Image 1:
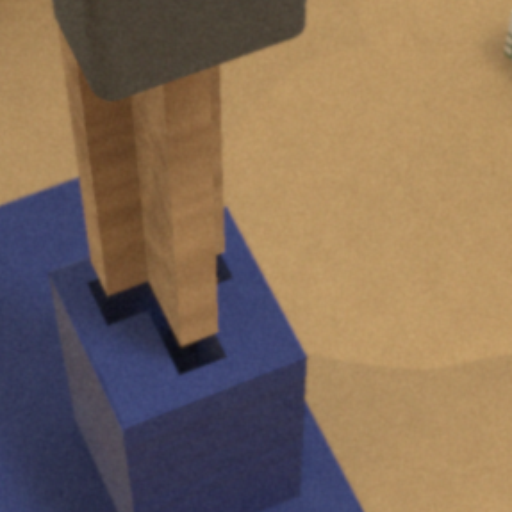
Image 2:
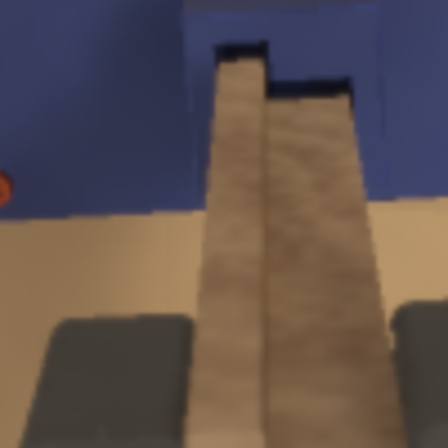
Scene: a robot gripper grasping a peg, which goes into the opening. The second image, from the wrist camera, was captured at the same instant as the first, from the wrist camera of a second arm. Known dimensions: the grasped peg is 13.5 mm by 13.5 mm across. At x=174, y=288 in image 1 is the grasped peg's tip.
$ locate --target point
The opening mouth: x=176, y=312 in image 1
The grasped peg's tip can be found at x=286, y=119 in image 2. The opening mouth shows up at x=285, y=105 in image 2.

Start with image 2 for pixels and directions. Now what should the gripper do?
It's lined up and straight, so guide it straight in.
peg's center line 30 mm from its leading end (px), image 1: x=162, y=118
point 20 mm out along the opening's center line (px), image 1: x=168, y=208
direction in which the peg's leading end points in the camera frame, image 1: [-0.01, 0.48, 0.88]
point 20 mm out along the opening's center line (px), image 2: x=288, y=170
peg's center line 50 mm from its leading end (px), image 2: x=296, y=333
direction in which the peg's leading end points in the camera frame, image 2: [0.04, -0.21, 0.98]
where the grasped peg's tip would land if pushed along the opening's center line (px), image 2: x=285, y=105
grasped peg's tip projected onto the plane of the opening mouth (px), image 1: x=176, y=312
